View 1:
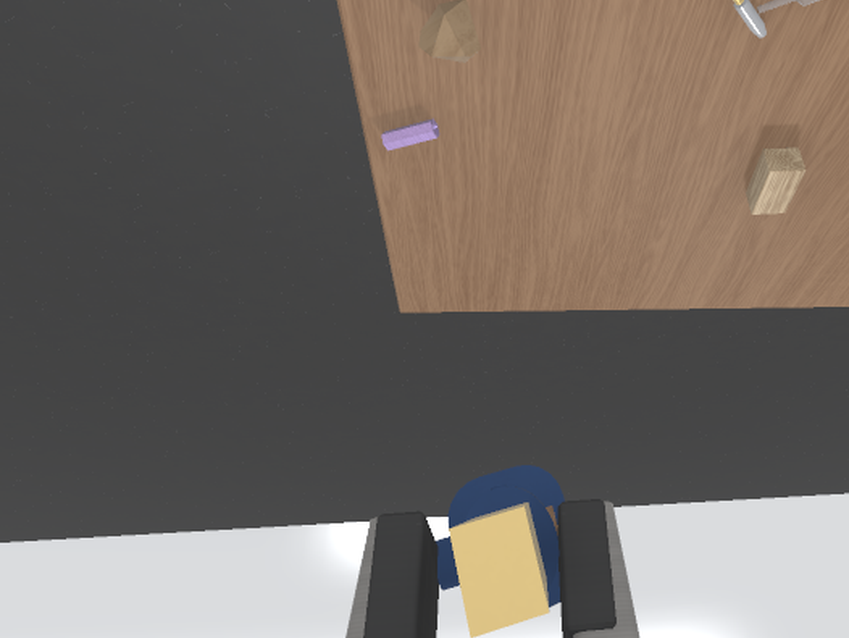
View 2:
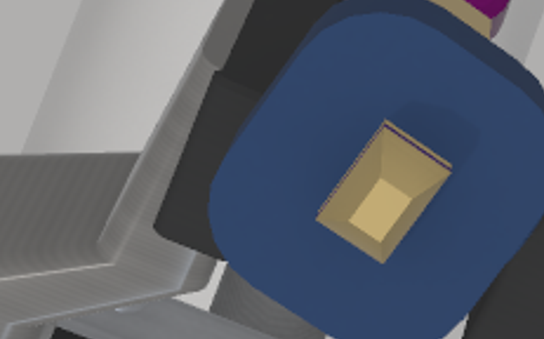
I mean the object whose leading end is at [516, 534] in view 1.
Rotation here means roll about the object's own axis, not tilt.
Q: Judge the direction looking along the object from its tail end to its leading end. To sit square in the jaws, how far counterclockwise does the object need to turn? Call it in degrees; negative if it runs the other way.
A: -12
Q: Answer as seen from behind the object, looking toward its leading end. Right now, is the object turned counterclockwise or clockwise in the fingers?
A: Counterclockwise
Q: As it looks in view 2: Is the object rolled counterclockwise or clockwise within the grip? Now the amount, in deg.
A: 12° clockwise
